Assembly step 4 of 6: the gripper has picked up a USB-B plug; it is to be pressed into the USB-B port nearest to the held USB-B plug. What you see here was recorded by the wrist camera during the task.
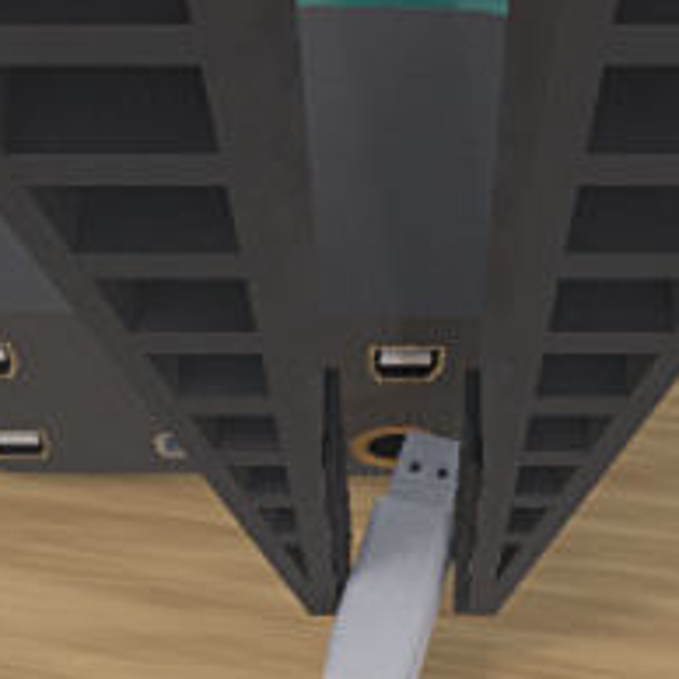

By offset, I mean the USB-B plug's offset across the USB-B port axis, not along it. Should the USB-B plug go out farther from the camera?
No
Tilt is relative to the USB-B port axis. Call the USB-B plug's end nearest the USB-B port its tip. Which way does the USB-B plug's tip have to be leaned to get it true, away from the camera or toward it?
Toward
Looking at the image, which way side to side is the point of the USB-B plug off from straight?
Right
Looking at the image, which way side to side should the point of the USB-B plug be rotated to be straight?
Left
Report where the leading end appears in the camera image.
(438, 454)
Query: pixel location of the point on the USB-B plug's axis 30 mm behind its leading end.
(378, 646)
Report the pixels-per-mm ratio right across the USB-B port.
7.8
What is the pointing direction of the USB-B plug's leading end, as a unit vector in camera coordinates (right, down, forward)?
[0.25, -0.83, 0.50]
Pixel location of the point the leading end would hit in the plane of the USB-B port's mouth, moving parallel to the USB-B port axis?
(435, 377)
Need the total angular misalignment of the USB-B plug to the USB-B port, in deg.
20 deg
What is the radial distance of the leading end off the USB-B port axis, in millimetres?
5.2 mm
